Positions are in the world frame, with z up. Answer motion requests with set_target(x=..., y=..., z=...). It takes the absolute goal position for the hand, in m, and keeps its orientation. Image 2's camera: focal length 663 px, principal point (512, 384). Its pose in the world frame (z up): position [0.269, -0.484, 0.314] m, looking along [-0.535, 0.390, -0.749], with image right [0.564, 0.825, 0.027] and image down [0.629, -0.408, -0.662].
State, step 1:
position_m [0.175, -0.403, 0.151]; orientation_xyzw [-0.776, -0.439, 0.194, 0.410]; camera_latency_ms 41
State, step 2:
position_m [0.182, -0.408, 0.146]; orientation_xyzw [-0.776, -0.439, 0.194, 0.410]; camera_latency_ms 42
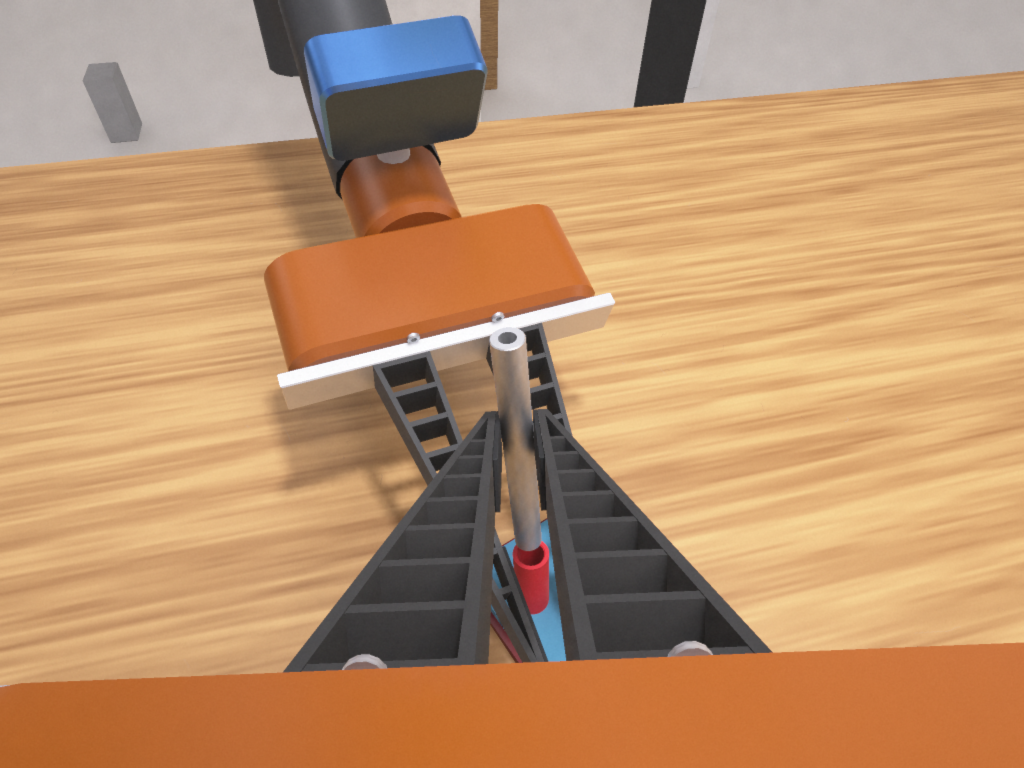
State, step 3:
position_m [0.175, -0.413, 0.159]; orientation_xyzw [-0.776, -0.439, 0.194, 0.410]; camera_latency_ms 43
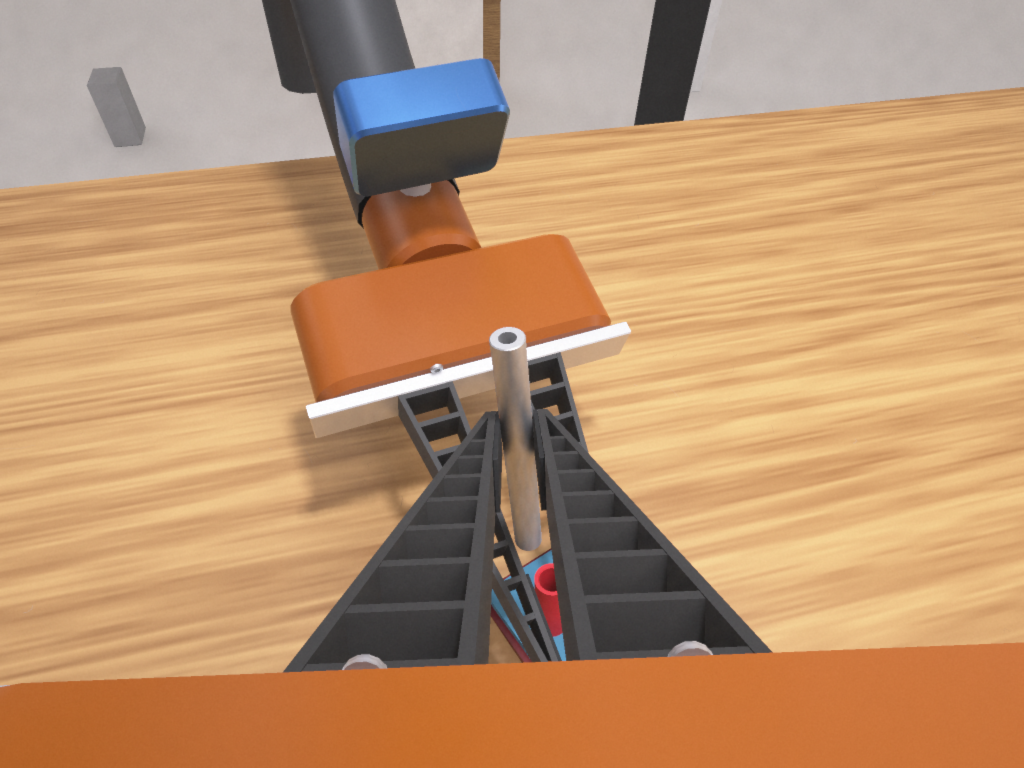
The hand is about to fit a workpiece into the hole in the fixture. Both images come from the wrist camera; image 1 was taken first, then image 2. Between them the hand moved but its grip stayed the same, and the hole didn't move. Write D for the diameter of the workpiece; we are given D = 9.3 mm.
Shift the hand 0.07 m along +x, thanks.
set_target(x=0.245, y=-0.413, z=0.159)
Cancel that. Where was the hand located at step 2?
[0.182, -0.408, 0.146]
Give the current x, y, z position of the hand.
[0.175, -0.413, 0.159]
